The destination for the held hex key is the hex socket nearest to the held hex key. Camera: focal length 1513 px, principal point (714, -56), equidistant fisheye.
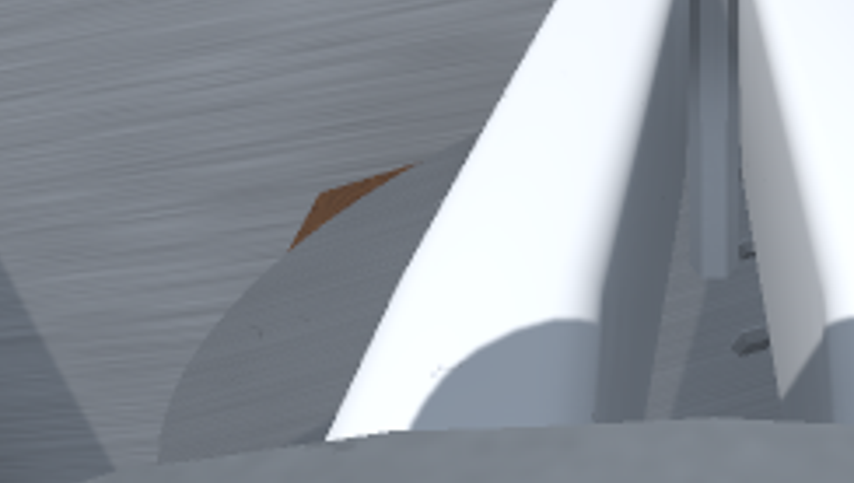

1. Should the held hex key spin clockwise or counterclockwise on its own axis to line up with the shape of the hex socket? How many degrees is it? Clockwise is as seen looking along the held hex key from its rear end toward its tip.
Can't tell exactly from this view: somewhere between 10 degrees clockwise and 24 degrees counterclockwise. I'd look again from closer, or from another side.
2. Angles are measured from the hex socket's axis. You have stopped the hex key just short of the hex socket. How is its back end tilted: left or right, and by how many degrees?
Right, 18°
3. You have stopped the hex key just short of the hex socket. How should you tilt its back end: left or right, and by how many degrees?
Left, 18°
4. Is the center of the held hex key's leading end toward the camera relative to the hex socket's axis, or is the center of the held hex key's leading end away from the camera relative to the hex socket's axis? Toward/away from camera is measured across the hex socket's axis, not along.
Toward
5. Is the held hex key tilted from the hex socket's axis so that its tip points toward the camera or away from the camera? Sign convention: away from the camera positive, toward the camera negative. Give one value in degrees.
10
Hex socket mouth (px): (753, 339)
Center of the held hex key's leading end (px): (713, 268)
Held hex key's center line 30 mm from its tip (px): (713, 28)
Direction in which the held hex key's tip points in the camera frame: [0.00, 0.92, 0.40]
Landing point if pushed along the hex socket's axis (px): (750, 356)
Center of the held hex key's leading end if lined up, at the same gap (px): (717, 252)
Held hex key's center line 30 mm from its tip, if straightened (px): (616, 31)
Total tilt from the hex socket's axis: 21 degrees
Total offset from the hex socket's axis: 3.4 mm
